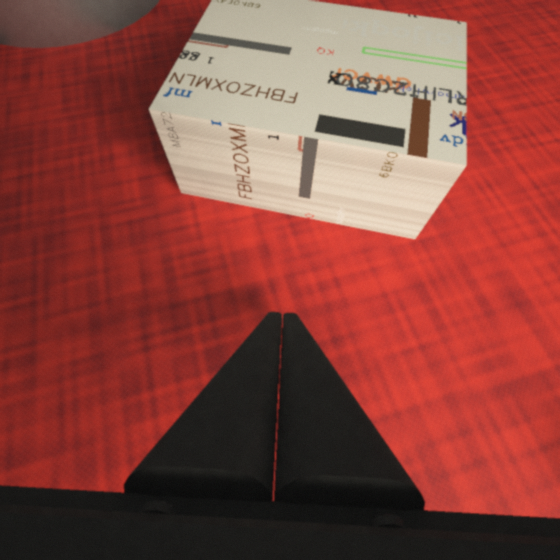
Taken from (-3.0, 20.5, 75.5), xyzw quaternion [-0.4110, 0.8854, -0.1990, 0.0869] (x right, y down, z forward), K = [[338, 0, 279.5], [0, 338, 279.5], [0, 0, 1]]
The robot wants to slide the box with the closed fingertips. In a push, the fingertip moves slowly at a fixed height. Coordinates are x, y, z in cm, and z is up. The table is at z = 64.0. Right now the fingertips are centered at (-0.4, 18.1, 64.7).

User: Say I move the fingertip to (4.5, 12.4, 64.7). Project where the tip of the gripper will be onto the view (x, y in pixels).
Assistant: (309, 154)

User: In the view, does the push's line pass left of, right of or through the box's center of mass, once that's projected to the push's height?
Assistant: Through it

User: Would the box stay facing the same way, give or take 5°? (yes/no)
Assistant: yes

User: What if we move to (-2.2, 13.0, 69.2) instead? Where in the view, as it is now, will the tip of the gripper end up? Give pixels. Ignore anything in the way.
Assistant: (496, 185)

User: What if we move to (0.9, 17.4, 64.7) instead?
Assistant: (274, 282)
